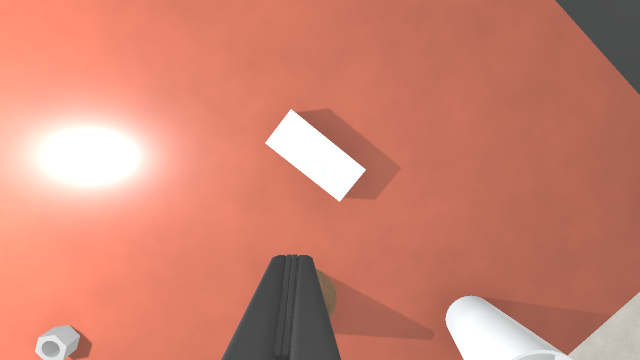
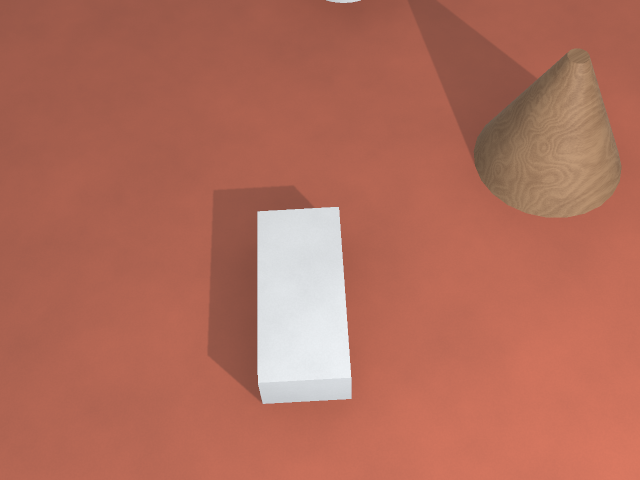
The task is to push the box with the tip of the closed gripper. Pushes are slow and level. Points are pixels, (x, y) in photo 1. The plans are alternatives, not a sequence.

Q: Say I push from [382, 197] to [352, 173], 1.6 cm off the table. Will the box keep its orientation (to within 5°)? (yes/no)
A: yes

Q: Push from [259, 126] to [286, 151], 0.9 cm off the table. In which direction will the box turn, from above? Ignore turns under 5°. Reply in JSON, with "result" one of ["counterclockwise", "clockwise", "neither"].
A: {"result": "counterclockwise"}
